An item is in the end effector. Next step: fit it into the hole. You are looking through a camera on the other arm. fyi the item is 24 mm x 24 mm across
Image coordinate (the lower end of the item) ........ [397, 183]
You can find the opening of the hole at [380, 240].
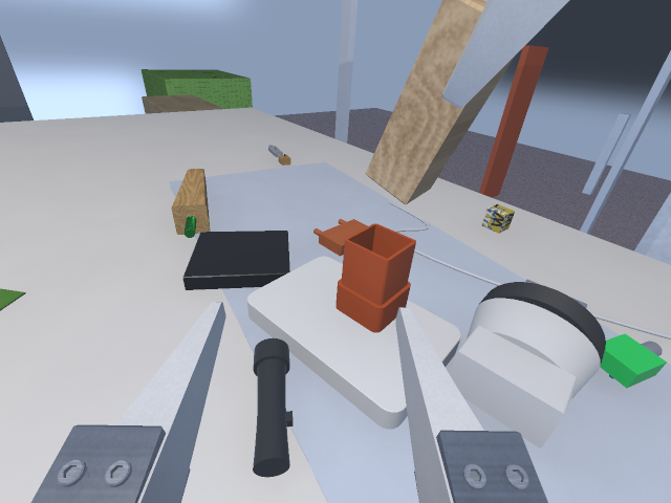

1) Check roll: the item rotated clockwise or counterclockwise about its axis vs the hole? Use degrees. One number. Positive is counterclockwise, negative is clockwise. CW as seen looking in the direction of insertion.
3
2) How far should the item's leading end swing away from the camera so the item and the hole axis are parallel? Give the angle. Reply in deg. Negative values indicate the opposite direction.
-11
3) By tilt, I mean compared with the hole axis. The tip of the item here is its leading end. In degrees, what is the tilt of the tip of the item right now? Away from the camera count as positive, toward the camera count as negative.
+11°
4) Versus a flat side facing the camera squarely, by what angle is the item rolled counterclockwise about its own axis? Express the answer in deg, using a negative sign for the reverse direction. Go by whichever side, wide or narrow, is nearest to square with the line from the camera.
-18
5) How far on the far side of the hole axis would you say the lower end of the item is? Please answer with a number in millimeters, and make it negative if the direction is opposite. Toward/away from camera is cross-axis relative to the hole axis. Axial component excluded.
2
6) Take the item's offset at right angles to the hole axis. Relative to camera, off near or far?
Far
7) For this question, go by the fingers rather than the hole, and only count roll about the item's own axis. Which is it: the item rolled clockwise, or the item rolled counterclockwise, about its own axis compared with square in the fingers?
clockwise
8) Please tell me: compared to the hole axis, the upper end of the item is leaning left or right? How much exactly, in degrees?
17° right
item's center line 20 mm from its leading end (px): [417, 146]
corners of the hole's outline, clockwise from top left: [347, 239], [375, 224], [413, 241], [387, 258]
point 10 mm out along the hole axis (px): [383, 223]
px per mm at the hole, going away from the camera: 0.9
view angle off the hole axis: 61°
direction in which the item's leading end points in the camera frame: [-0.30, 0.65, 0.70]
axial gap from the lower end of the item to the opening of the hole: 31 mm
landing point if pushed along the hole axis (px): [388, 239]
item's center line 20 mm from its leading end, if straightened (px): [404, 140]
